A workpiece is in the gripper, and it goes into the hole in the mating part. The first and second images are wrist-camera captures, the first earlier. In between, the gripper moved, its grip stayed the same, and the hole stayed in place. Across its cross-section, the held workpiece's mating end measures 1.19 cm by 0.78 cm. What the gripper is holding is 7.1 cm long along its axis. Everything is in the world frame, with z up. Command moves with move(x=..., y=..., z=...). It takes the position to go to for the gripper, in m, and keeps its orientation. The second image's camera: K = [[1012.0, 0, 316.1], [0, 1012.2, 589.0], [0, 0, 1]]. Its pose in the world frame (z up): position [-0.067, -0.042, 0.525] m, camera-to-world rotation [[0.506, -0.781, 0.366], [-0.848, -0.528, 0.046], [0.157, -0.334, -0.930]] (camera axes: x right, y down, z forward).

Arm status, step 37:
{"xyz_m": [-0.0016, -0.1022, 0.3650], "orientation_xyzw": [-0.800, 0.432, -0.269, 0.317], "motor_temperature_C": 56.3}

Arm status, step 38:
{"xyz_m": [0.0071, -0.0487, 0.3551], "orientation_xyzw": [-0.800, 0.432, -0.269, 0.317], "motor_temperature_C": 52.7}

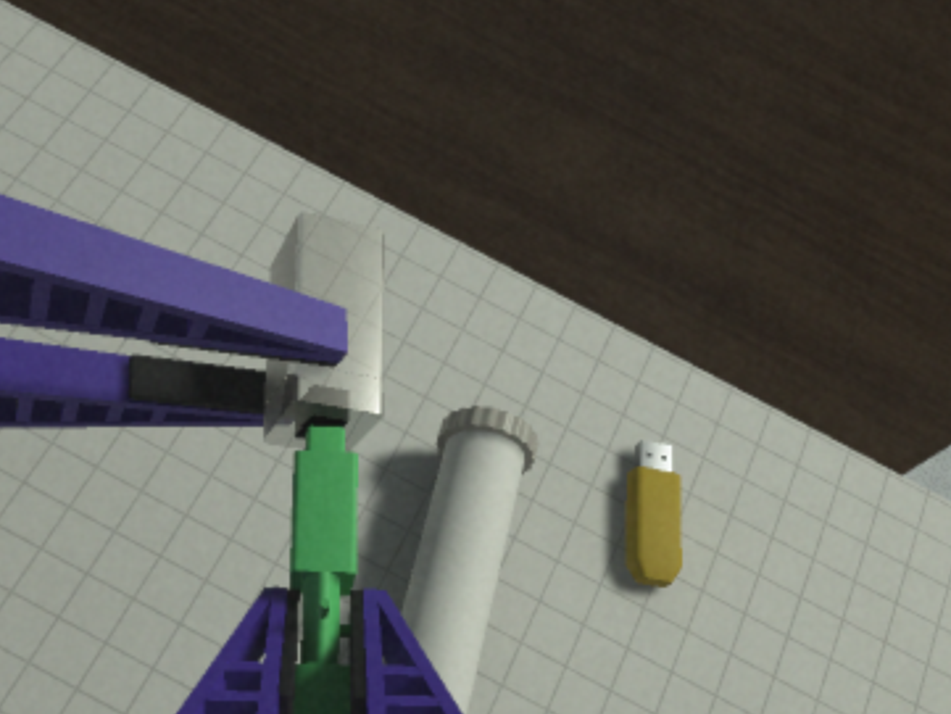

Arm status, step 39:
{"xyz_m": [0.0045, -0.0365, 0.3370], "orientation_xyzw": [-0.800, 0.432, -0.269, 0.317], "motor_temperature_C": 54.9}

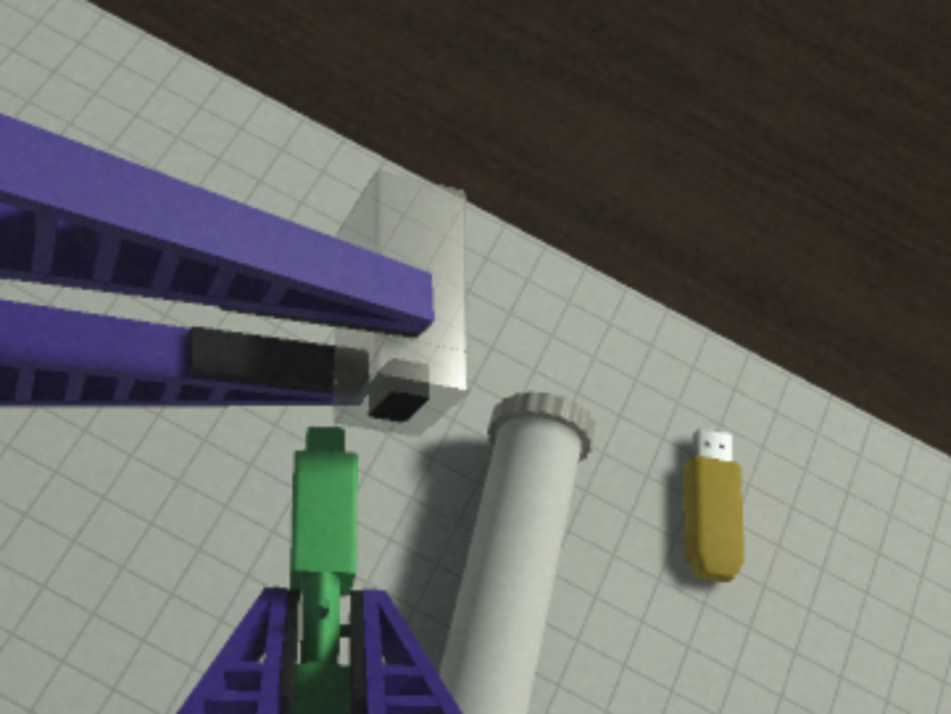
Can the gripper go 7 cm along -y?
move(x=0.0045, y=-0.1065, z=0.3370)
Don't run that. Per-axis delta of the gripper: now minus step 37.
[0.0061, 0.0657, -0.0280]
